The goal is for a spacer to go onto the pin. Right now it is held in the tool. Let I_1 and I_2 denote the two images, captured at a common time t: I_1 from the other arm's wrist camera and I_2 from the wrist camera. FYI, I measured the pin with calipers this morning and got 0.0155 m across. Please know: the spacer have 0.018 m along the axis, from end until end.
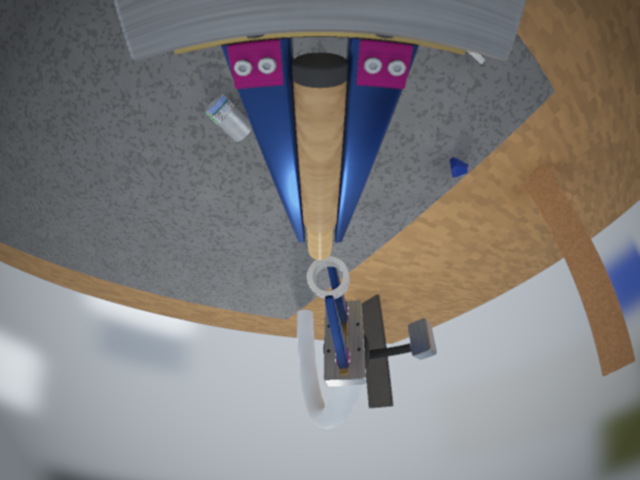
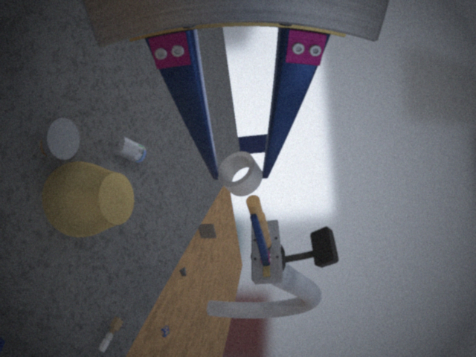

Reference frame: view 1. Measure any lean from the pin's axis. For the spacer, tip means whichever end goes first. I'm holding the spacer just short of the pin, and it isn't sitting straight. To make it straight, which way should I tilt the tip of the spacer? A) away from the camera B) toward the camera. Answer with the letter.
A
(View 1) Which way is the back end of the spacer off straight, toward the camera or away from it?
Away from the camera, by 14°.
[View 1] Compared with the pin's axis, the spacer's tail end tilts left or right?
Right
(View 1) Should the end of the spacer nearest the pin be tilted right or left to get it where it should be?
right
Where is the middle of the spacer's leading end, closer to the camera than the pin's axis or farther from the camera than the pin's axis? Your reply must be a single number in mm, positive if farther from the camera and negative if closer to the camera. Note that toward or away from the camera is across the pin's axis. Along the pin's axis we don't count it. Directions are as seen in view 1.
0.3
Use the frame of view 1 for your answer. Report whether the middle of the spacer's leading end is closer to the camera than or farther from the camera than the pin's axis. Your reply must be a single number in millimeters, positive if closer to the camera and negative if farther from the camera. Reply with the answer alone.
-0.3
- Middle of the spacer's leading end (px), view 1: (327,276)
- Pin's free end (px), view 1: (320,249)
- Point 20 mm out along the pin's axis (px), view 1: (320,263)
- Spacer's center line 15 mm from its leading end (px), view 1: (329,279)
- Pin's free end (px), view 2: (252,200)
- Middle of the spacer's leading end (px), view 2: (244,179)
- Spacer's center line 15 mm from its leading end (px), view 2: (237,170)
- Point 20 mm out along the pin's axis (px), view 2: (249,189)
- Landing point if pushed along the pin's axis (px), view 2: (252,205)
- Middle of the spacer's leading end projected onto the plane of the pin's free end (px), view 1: (329,249)
